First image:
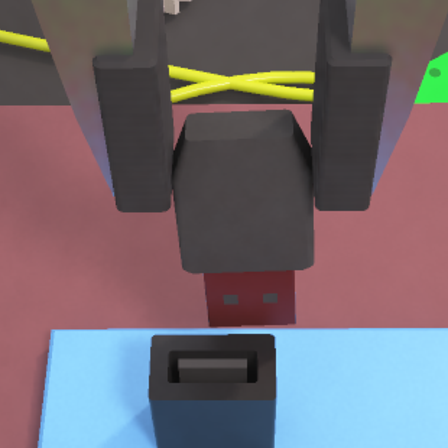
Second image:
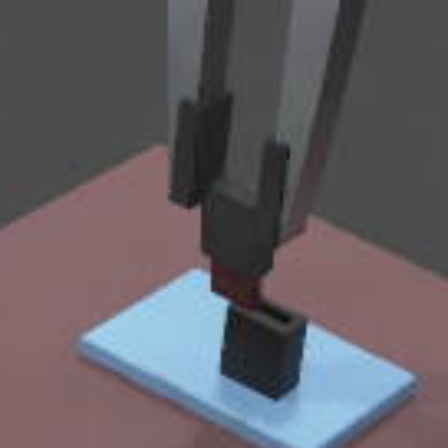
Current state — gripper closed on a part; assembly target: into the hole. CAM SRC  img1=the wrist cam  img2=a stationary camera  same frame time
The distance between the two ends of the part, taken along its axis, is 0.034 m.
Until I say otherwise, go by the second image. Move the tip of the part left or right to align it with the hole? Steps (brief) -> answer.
Lower end at [236, 297], hole at [267, 312]
Gap along the axis ≈ 4.1 mm
Pushed straight in, it lands at [234, 312]
Its miss has a component of 32.9 px left
Scale that way ≈ 4.21 px/mm
Offset = 32.9 / 4.21 = 7.8 mm
=> Right
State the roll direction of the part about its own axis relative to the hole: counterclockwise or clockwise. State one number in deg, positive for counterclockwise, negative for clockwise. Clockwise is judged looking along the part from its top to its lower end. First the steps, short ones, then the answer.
Across its lower end, its midline runs from [216, 286] to [256, 308]
Matched to the hole, that would run from [216, 286] to [256, 308]
So it's rolled about 0°
=> 0
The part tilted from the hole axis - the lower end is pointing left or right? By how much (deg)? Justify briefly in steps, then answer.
Lower end at [236, 297]
30 mm back along its center line: [238, 202]
If it were straight, that would be at [250, 187]
The difference has a component of 10.0 px left
At about 4.36 px/mm, that's 10.0 / 4.36 = 2.3 mm
Its top leans asin(2.3 / 30) = 4° that way, so its lower end points right
=> Right, 4°
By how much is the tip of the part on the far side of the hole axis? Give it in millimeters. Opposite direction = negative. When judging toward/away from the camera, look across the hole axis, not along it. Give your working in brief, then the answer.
The second image: lower end at [236, 297], hole at [267, 312]
The first image: lower end at [252, 314], hole at [212, 366]
Let g be the gap along the axis, d the offset away from the second image's camera, and s the offset to the right in the second image
s ≈ -7.8 mm
In the second image it looks 2.3 mm out along the axis: 0.85 g + 0.53 d = 2.3
In the first image it looks 6.7 mm out along the axis: 0.44 g - 0.79 d - 0.43 s = 6.7
Solving: g = 4.0 mm, d = -2.0 mm
=> -2.0
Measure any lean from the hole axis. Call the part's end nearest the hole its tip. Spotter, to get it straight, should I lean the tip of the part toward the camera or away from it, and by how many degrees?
Toward the camera, 12°
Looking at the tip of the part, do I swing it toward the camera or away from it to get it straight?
Toward
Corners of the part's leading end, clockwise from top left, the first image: [209, 303], [295, 301], [296, 325], [208, 328]
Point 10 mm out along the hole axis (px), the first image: [210, 332]
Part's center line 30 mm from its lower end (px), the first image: [240, 148]
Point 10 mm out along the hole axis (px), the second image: [272, 276]
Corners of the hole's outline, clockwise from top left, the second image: [240, 305], [252, 297], [294, 318], [282, 326]
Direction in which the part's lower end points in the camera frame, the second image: [-0.06, 0.72, 0.69]
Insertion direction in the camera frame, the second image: [-0.15, 0.84, 0.52]
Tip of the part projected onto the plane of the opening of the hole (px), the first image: [252, 328]
